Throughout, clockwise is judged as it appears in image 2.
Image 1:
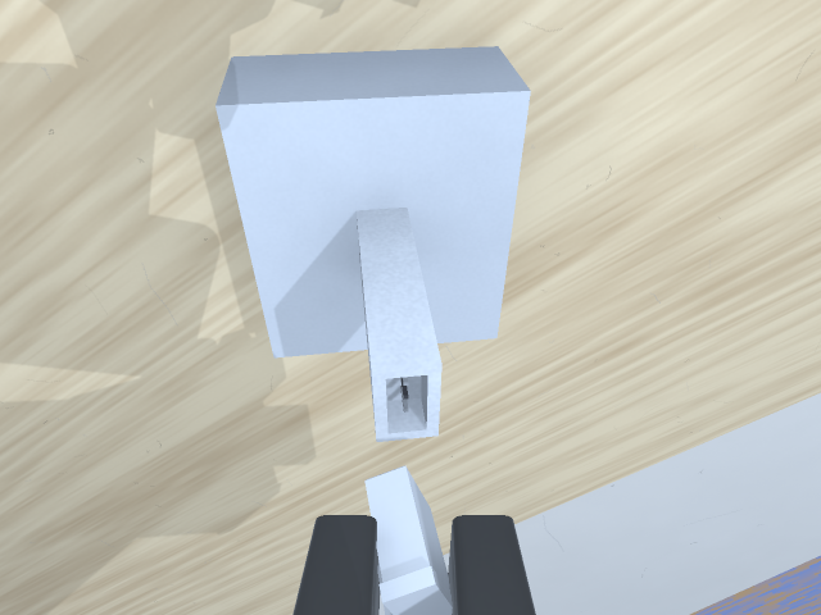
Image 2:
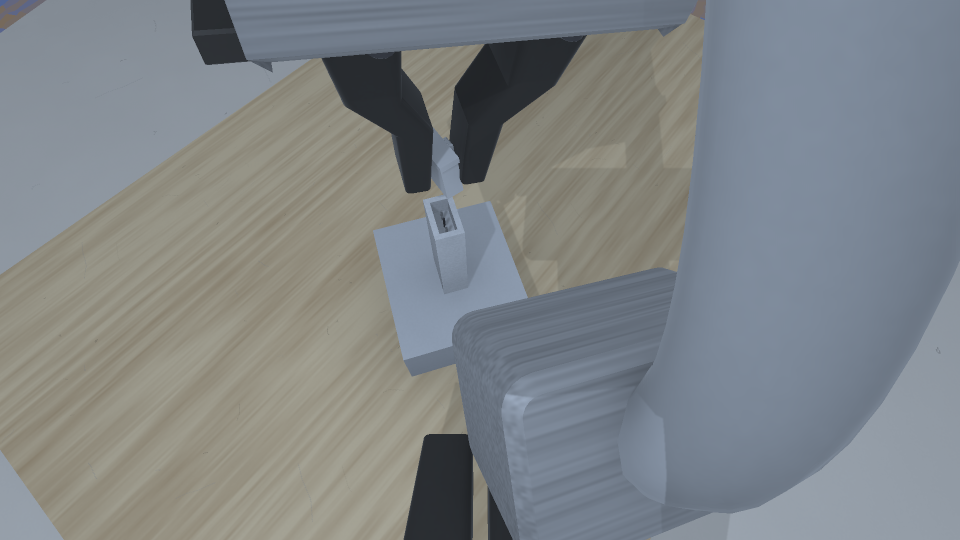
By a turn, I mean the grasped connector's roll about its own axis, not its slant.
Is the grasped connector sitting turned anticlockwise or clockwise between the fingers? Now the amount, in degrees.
anticlockwise, 17°
